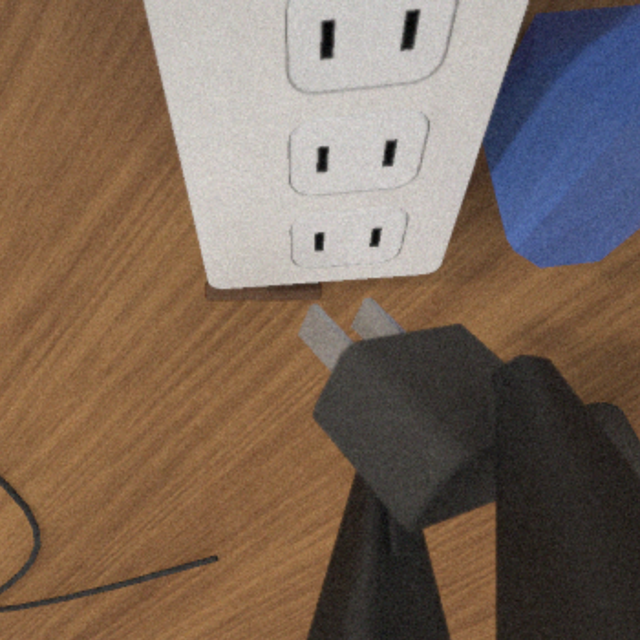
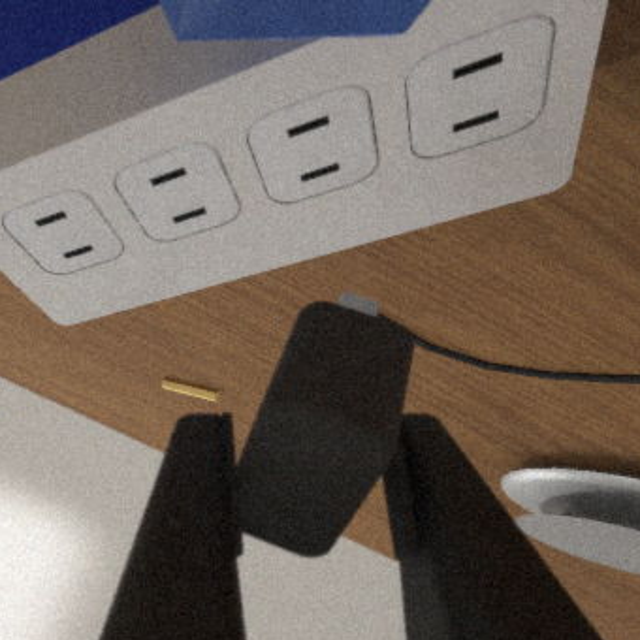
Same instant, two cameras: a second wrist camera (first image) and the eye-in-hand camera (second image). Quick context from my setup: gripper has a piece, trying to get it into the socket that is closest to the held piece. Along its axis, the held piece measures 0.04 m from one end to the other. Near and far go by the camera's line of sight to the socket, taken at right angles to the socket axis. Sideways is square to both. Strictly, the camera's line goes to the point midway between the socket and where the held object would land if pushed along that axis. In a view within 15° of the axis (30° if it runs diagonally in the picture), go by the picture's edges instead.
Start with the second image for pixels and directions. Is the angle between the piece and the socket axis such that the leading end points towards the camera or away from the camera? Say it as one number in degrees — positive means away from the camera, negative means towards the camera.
31
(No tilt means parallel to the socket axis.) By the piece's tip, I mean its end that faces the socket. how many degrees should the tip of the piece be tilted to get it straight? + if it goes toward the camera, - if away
+31°
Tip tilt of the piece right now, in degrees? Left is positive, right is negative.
-13°
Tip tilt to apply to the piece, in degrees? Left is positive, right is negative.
+13°
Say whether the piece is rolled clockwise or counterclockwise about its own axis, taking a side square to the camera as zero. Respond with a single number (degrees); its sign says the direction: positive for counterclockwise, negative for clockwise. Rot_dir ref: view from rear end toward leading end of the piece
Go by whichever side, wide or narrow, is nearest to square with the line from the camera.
-8
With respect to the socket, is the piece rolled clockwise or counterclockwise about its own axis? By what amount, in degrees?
Clockwise, 28°
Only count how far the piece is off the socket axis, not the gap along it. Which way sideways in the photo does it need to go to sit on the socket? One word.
left
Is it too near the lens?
No
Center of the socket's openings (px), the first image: (355,156)
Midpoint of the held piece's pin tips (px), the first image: (333,314)
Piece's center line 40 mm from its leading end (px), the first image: (490,477)
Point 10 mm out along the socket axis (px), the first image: (359,199)
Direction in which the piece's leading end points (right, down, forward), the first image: [-0.48, -0.71, 0.52]
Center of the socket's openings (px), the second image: (314,150)
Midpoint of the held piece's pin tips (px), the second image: (345,328)
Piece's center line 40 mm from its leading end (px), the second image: (297,486)
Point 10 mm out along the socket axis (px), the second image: (320,195)
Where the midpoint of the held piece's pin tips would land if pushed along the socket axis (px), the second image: (321,171)
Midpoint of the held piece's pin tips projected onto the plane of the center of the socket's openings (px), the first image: (322,160)
